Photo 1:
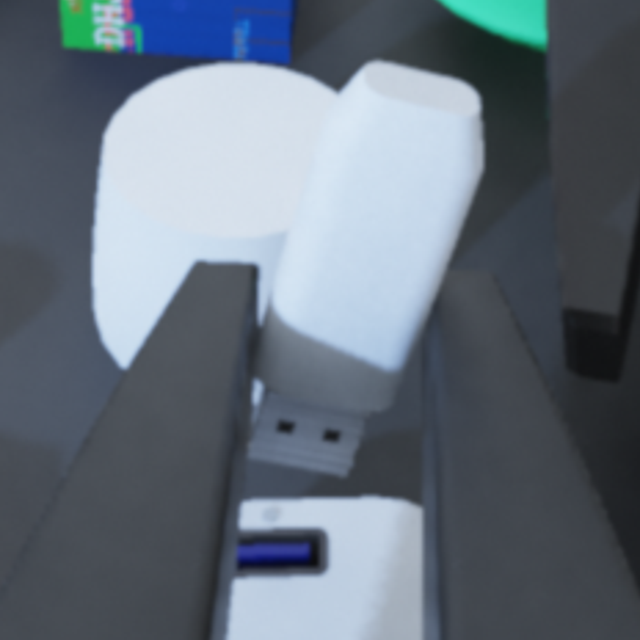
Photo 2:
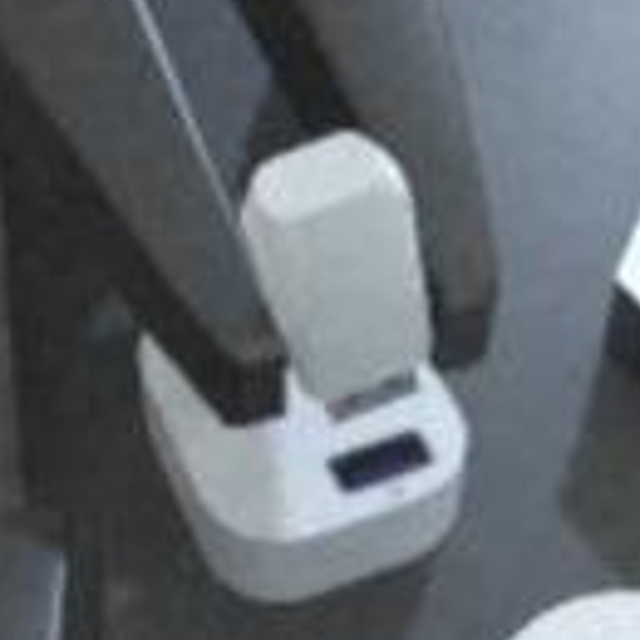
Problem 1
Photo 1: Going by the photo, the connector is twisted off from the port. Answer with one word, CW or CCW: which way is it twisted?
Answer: CW
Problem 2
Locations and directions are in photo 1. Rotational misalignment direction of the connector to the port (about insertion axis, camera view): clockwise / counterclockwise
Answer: clockwise
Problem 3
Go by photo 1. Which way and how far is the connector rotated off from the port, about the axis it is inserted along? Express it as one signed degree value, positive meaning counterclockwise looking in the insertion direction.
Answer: -3.9°
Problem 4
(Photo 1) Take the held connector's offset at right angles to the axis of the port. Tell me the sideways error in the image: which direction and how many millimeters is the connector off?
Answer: Right, 3 mm
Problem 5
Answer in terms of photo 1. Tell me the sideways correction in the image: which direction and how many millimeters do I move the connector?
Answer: Left, 3 mm
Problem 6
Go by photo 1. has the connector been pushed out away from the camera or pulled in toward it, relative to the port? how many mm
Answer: pushed out away from the camera, 1 mm
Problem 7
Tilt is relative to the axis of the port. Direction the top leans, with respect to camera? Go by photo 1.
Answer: Away from the camera.
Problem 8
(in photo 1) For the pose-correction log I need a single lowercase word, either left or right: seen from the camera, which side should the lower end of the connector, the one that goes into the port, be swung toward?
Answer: right
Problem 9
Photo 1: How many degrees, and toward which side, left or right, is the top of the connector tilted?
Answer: 12.6 degrees, right
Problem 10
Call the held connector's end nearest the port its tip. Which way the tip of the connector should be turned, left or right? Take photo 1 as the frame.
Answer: It should be turned to the right.
